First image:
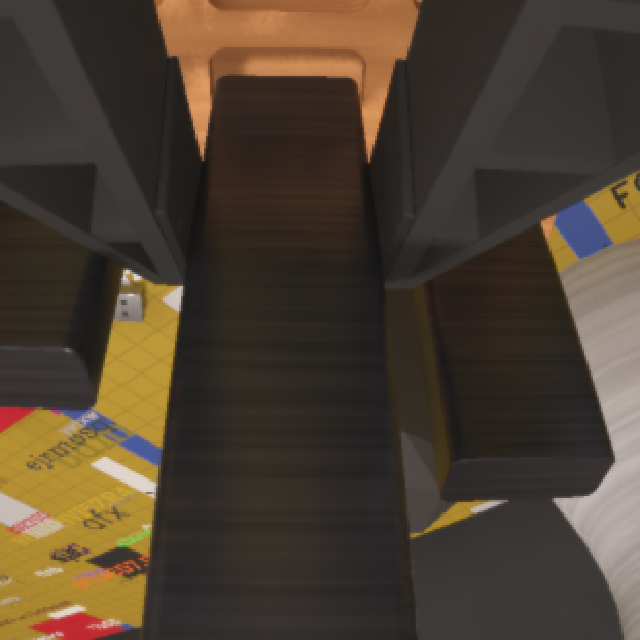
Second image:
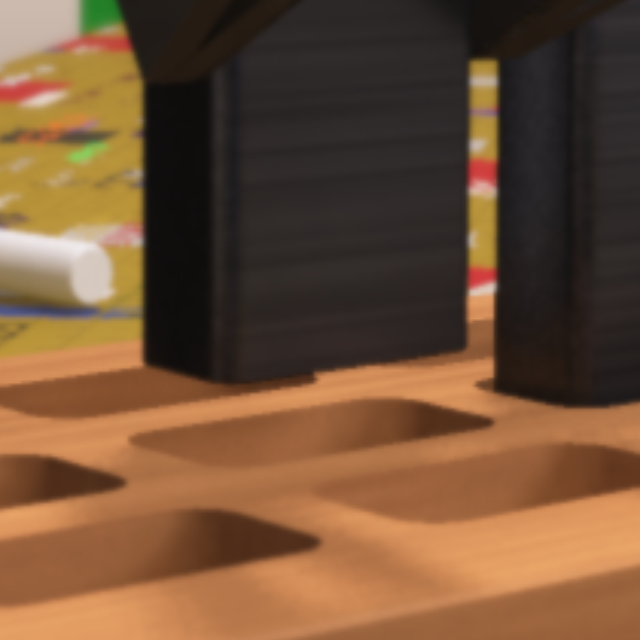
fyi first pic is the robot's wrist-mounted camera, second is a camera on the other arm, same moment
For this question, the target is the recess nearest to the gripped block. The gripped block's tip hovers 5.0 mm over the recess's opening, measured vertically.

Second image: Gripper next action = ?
It's lined up and straight, so push it straight in.
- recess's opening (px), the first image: [287, 84]
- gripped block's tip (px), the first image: [286, 104]
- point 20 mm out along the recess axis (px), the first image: [286, 153]
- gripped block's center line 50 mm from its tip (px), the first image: [283, 347]
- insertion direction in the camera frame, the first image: [0.01, -0.73, 0.68]
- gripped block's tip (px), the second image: [307, 357]
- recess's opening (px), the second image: [314, 430]
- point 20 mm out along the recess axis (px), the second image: [315, 142]
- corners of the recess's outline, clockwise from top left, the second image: [106, 437], [390, 393], [515, 423], [227, 472]
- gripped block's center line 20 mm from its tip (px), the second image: [308, 68]
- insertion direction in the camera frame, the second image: [-0.01, 0.99, 0.12]
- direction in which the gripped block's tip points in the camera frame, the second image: [-0.01, 0.99, 0.12]
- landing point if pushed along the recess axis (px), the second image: [307, 428]
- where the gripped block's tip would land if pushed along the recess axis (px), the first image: [286, 88]
